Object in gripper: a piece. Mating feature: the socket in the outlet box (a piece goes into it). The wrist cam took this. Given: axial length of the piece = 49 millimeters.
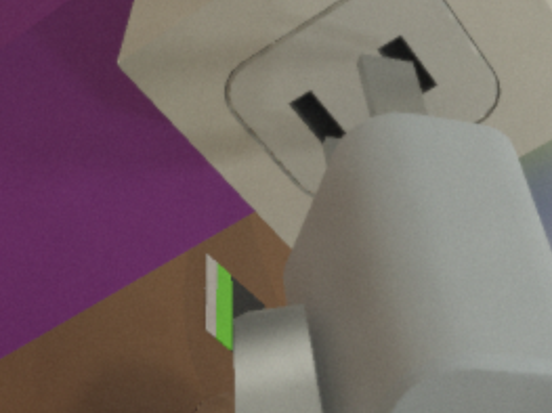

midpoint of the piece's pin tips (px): (365, 103)
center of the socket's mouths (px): (362, 94)
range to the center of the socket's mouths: 13.5 cm
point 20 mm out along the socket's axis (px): (368, 194)
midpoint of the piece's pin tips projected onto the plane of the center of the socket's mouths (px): (365, 92)
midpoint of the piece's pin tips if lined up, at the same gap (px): (363, 105)
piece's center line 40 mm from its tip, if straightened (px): (379, 339)
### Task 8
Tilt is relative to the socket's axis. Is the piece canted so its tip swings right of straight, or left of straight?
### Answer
Left
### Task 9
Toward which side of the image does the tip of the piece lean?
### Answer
Left
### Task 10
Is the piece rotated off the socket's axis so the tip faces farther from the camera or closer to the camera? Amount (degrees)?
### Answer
closer, 9.7°
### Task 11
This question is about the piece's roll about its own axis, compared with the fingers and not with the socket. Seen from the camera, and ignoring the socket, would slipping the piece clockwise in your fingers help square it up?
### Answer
No
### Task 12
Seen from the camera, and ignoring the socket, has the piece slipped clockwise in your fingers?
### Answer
Yes
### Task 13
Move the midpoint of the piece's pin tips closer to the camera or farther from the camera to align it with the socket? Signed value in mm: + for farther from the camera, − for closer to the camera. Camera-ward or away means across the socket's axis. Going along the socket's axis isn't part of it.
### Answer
+0.2
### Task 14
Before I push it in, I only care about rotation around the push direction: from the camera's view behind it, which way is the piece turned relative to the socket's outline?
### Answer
Counterclockwise
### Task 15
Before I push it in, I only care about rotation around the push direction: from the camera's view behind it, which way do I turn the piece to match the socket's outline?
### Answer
Clockwise
